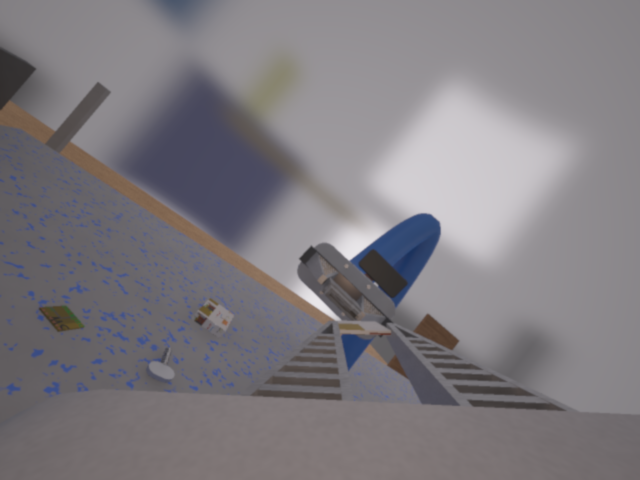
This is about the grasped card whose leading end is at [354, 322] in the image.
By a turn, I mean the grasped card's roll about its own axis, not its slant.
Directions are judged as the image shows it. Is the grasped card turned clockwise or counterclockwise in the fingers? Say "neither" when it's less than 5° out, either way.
neither
